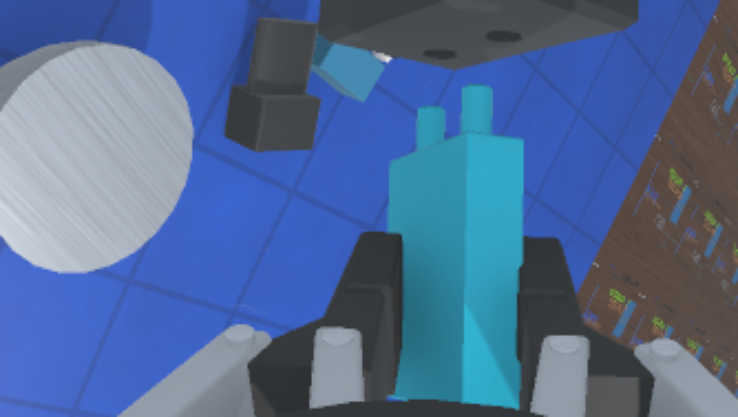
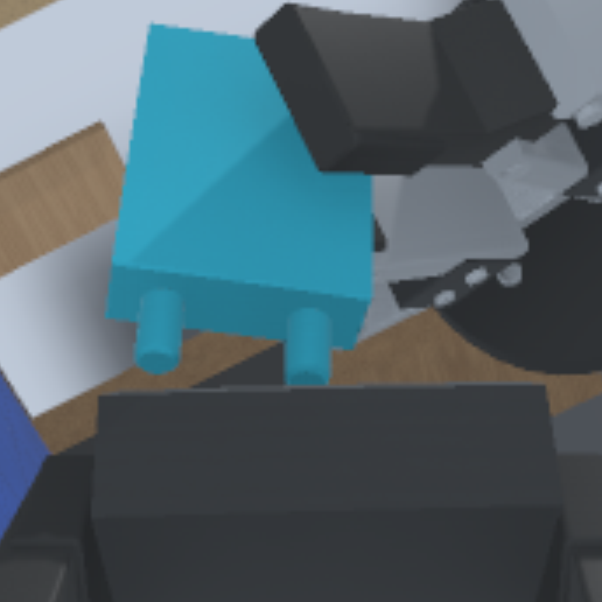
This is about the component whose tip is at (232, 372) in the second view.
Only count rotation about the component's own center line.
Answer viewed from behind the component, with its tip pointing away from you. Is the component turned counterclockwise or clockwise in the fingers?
clockwise
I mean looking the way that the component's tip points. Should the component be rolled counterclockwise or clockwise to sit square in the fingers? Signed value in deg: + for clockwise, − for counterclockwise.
-29
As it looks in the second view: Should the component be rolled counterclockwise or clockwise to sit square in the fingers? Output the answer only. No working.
clockwise
